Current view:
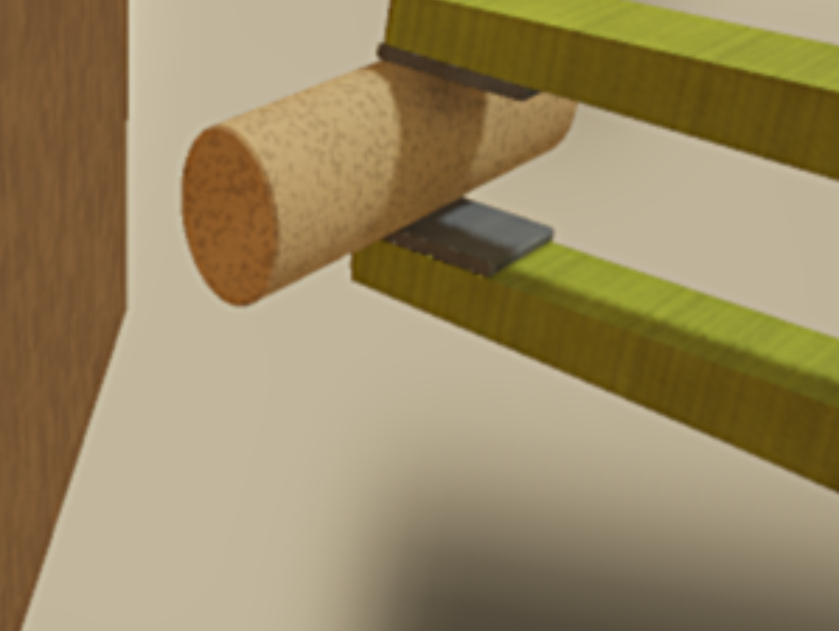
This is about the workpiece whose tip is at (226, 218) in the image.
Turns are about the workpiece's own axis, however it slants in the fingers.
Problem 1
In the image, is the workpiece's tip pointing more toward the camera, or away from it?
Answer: Toward
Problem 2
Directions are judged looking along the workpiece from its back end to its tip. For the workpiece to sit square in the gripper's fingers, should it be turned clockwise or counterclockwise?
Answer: Counterclockwise
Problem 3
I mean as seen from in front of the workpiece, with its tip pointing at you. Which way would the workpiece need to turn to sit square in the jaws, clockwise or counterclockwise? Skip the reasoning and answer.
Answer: Clockwise
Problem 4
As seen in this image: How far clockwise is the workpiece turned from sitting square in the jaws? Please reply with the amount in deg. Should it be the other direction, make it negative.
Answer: -14
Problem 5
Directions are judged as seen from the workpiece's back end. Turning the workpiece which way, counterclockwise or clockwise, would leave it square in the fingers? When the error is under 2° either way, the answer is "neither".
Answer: Counterclockwise
